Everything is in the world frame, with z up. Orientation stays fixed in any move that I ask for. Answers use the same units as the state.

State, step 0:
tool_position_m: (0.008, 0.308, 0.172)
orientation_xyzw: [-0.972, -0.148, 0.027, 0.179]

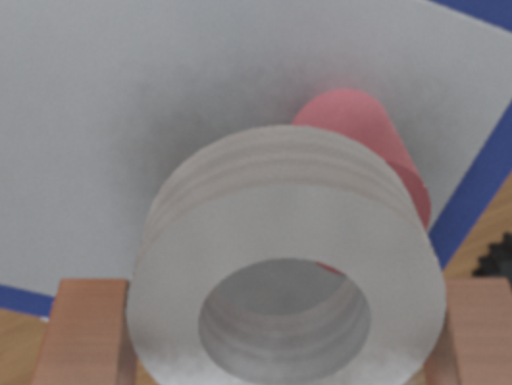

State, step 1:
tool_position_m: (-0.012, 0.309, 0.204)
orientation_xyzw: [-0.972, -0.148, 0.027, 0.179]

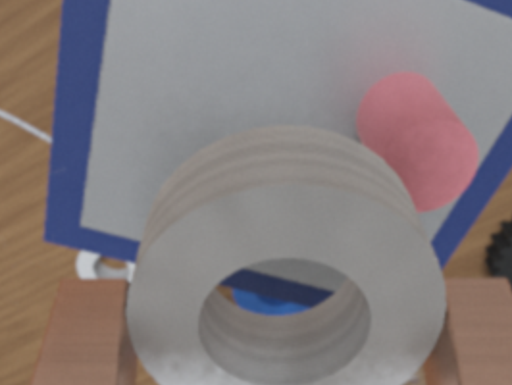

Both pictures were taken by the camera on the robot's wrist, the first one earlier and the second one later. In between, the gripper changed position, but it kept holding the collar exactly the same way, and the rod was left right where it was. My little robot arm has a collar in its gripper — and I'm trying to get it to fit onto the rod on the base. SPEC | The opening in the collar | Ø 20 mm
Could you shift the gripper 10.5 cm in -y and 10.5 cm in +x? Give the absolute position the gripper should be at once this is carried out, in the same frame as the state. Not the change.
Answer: (0.093, 0.204, 0.204)
